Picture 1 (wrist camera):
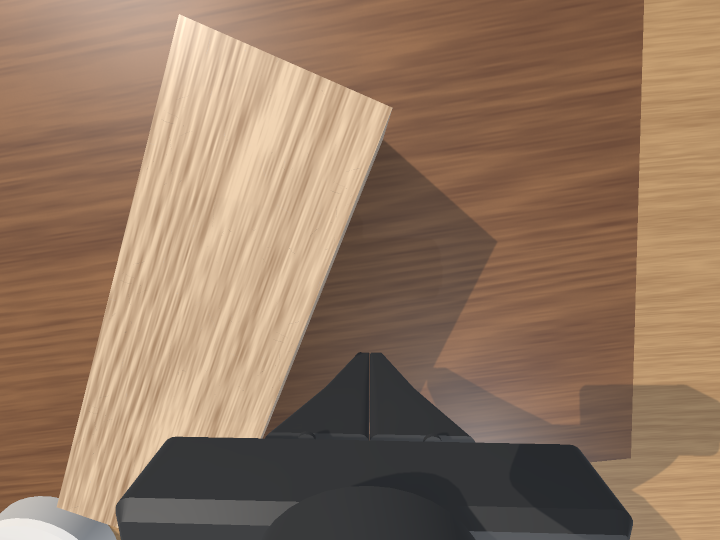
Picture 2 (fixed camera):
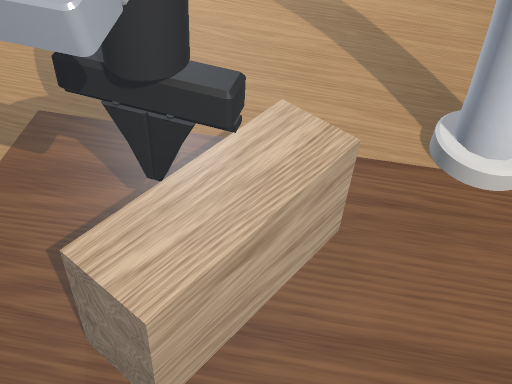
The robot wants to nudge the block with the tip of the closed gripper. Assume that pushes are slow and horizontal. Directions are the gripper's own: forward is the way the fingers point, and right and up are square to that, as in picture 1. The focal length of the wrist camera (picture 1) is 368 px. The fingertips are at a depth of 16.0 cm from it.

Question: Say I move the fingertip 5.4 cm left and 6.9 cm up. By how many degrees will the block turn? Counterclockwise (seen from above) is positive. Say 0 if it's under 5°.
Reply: 34

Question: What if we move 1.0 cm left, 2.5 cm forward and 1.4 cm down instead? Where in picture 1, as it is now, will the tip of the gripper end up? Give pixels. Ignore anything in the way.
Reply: (349, 365)

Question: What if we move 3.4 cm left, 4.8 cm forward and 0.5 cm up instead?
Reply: (309, 313)
